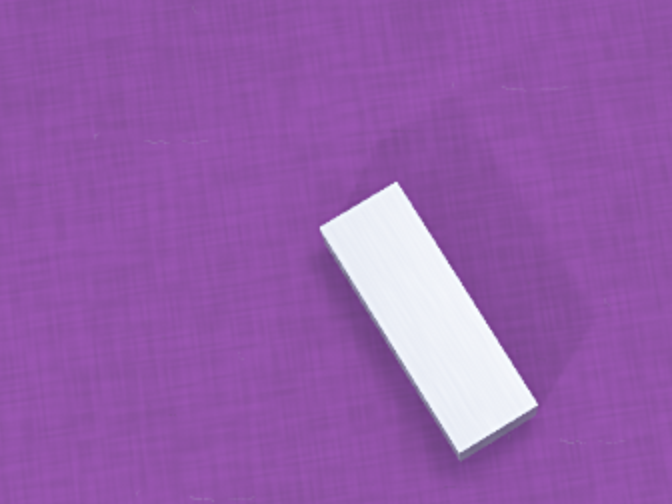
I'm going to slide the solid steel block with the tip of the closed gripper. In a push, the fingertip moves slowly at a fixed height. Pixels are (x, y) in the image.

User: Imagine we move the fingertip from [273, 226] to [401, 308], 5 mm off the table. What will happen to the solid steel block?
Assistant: It slides, and turns clockwise by about 15° (seen from above).
